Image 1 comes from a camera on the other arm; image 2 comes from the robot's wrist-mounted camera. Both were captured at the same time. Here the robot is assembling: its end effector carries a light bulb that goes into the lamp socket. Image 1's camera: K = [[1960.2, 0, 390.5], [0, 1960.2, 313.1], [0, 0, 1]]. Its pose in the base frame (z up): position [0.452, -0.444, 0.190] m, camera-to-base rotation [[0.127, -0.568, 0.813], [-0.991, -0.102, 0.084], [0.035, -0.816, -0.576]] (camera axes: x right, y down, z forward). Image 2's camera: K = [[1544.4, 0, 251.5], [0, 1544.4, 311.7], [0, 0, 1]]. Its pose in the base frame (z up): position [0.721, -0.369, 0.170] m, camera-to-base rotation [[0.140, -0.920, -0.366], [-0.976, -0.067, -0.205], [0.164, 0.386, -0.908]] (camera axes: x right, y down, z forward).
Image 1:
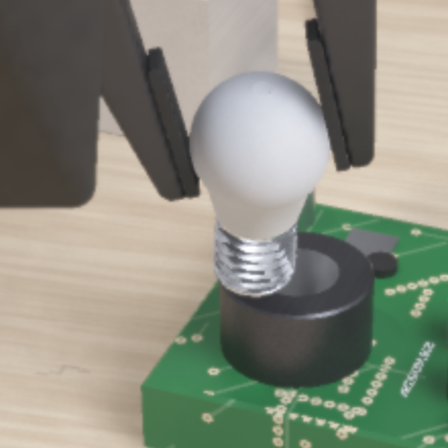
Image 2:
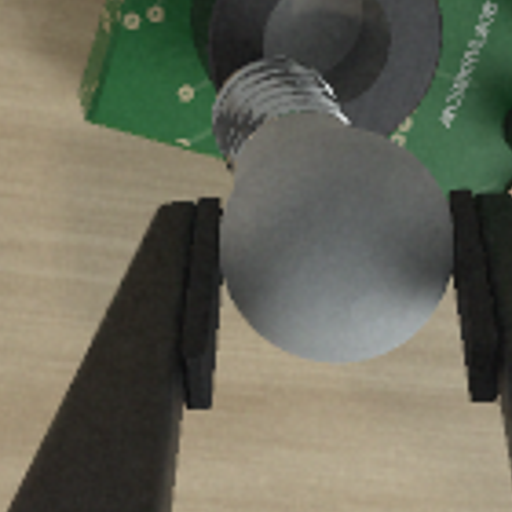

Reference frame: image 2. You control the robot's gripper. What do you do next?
Swing the light bulb's rear end 3 degrees left and 11 degrees toward the top of the picture, pivoting on its leading end. Shift the light bulb 6.2 mm right and 5.4 mm toward the top of the picture. Then slide it straight in.
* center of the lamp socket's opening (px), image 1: (297, 272)
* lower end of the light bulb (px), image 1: (254, 269)
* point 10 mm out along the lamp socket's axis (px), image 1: (297, 215)
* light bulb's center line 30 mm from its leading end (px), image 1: (261, 112)
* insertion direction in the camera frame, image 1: [-0.04, 0.82, 0.58]
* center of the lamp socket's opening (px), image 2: (327, 43)
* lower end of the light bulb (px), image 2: (271, 111)
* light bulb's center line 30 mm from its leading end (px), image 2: (353, 280)
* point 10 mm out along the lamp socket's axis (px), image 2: (350, 68)
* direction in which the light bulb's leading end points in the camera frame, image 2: [-0.21, -0.55, 0.81]
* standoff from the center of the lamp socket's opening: 4.0 mm
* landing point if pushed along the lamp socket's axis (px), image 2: (264, 100)
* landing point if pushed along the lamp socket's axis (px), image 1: (254, 291)
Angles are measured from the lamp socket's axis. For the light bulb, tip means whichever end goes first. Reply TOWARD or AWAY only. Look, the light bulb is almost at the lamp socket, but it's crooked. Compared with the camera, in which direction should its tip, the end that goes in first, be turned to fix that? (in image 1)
TOWARD
